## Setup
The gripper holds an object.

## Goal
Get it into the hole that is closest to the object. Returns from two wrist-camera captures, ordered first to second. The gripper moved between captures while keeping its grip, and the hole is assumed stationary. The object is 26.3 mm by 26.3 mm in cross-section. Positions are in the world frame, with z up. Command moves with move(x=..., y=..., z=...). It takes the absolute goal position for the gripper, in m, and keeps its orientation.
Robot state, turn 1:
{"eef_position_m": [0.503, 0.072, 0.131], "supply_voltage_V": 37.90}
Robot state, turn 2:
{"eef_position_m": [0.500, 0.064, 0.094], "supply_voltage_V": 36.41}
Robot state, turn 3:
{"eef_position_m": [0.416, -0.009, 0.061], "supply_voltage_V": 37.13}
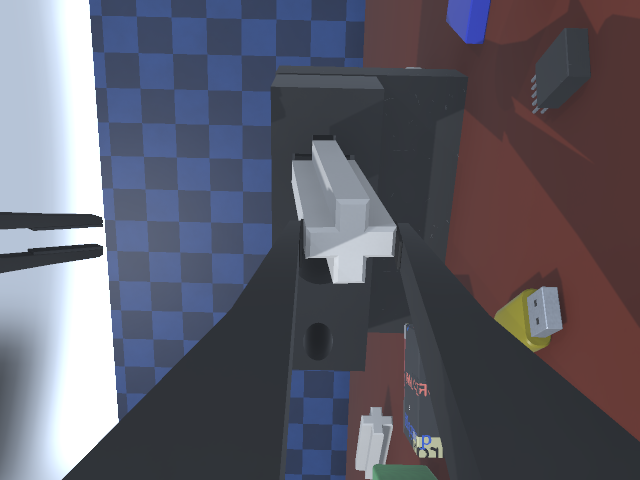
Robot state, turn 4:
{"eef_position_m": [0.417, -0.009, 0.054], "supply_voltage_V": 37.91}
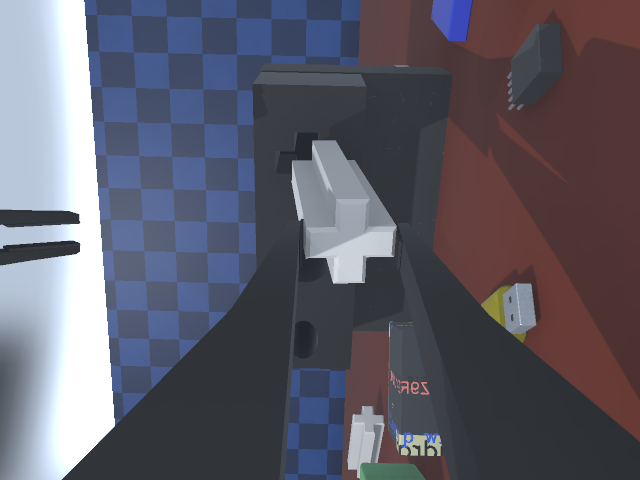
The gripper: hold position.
move(x=0.417, y=-0.009, z=0.054)
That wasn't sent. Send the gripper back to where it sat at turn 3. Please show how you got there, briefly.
Now at [0.417, -0.009, 0.054]
Move by [-0.001, 0.000, 0.007]
x: 0.417 - 0.001 = 0.416
y: -0.009 + 0.000 = -0.009
z: 0.054 + 0.007 = 0.061
=> move(x=0.416, y=-0.009, z=0.061)
